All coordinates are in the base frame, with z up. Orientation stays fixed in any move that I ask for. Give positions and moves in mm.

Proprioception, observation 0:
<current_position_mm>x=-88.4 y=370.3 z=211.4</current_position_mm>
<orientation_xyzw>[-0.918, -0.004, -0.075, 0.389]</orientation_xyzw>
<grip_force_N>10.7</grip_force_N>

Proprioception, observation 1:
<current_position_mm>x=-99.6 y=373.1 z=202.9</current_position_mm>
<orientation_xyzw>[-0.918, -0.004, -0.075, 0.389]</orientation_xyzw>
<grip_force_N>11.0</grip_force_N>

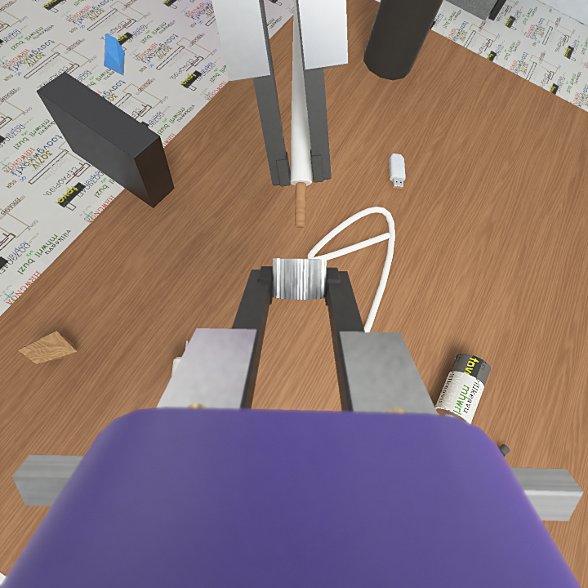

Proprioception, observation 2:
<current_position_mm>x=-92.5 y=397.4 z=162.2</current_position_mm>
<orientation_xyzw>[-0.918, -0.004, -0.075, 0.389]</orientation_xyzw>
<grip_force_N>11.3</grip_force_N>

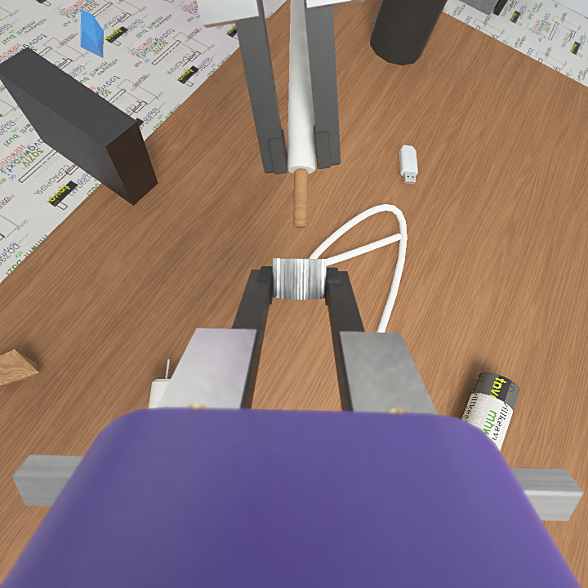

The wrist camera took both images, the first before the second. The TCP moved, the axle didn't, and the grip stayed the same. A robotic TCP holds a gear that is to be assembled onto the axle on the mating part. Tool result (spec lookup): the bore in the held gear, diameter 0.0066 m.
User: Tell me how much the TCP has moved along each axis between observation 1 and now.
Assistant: x=7.1 y=24.3 z=-40.7
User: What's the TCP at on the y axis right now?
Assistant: 397.4
